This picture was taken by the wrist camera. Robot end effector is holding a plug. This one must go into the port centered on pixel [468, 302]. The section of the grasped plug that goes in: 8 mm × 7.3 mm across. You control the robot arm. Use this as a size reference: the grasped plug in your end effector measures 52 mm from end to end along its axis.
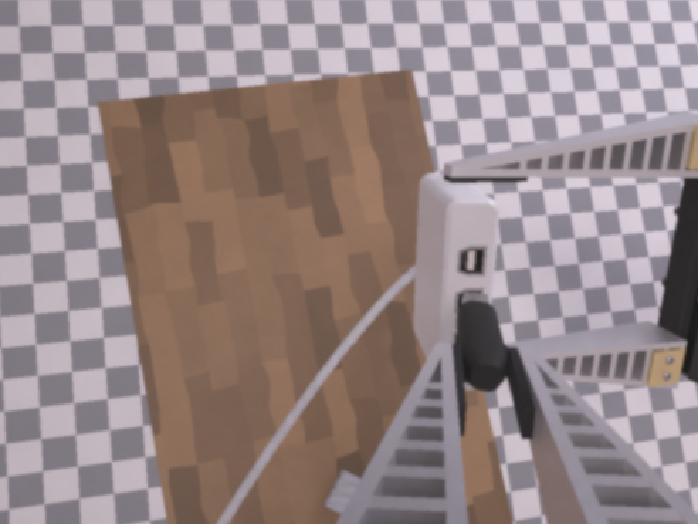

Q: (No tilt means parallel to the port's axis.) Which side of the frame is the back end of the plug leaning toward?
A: Left

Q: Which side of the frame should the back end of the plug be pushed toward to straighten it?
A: Right

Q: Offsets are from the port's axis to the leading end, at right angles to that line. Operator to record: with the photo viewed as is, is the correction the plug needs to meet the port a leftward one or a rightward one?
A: Rightward

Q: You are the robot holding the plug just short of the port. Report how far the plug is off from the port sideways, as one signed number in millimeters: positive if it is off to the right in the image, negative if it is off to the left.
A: -2.4 mm

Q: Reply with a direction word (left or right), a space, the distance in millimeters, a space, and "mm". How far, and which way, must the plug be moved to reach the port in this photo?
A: right 2.4 mm

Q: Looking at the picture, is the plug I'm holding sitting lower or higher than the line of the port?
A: higher

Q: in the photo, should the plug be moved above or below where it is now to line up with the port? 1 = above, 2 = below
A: 2

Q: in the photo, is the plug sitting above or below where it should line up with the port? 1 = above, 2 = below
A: 1
